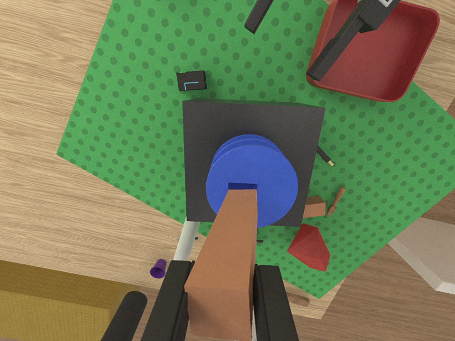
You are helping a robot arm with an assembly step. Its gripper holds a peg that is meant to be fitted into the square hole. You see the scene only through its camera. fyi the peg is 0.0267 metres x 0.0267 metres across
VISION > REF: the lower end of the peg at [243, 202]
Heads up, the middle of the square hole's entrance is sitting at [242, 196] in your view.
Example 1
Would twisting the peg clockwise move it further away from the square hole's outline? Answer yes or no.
No
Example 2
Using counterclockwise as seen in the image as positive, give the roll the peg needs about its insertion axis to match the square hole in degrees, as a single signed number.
-7
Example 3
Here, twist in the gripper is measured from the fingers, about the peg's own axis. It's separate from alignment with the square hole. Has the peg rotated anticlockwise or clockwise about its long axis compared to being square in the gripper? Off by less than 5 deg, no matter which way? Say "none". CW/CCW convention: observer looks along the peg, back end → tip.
Anticlockwise
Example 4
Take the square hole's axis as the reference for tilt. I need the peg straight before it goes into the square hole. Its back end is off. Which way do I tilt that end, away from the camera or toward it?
Away from the camera.
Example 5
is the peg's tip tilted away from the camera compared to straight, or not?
yes
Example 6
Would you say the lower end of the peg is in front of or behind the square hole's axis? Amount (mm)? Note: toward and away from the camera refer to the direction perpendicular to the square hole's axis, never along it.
In front, 2 mm
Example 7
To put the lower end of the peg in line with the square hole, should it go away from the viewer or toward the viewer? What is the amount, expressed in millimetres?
Away, 2 mm
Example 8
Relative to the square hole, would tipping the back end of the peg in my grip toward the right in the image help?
Yes
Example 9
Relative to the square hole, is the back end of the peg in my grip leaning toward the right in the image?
No
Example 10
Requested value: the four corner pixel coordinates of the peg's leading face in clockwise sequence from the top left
[228, 189], [256, 189], [257, 215], [230, 215]
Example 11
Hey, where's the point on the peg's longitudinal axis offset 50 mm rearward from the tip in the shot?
[236, 230]
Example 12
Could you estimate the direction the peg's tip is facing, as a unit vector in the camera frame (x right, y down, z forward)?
[0.16, -0.26, 0.95]
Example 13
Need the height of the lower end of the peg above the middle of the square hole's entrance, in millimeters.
17 mm
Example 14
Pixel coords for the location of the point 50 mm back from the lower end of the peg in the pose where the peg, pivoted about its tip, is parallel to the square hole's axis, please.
[246, 237]
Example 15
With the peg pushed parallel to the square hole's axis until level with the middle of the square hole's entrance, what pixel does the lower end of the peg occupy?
[242, 194]
